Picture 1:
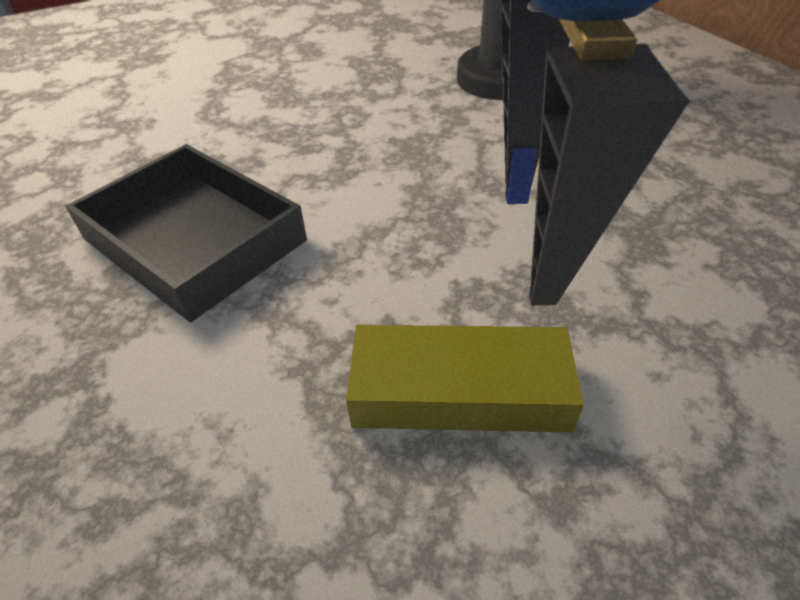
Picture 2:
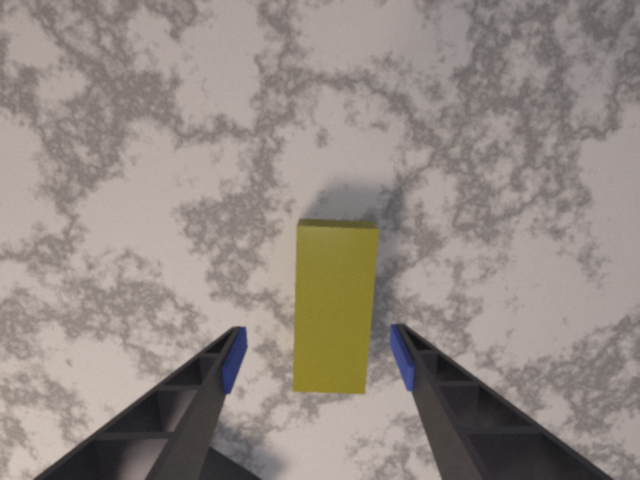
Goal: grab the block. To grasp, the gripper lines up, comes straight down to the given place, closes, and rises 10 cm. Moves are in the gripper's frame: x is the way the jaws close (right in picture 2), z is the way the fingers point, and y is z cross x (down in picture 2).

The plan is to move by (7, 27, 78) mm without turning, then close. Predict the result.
It's held firmly, and lifts cleanly.

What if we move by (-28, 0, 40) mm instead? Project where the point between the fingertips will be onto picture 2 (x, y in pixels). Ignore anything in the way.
(267, 298)

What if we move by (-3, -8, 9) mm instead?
(311, 309)
